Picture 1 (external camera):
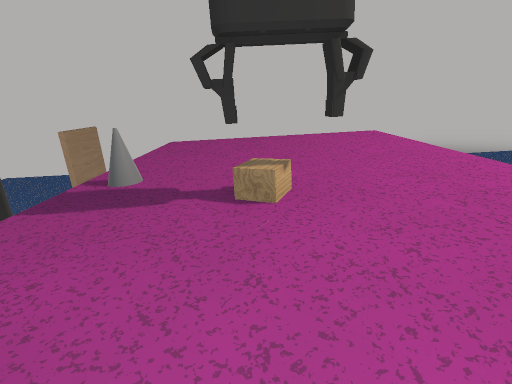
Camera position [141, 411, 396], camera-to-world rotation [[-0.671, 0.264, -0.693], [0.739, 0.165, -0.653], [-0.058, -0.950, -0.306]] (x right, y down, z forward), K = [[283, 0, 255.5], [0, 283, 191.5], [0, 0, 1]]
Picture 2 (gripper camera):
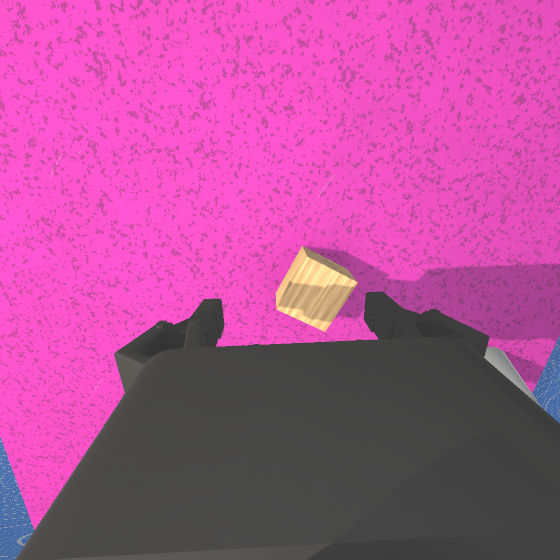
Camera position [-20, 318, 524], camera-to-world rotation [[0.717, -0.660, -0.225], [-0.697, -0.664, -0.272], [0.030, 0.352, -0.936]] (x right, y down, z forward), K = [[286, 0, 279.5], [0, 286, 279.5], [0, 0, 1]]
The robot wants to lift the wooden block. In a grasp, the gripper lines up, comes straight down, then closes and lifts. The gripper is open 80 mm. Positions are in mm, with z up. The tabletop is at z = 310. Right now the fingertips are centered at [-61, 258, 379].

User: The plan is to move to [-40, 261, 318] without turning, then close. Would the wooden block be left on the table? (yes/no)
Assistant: yes

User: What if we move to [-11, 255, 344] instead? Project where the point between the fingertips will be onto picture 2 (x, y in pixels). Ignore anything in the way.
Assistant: [350, 237]

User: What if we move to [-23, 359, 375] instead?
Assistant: [204, 108]

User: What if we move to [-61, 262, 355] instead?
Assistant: [287, 287]

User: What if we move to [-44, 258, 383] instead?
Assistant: [317, 291]

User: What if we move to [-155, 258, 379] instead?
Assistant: [187, 402]

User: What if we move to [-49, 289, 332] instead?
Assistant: [270, 237]

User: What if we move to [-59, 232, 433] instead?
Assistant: [352, 405]
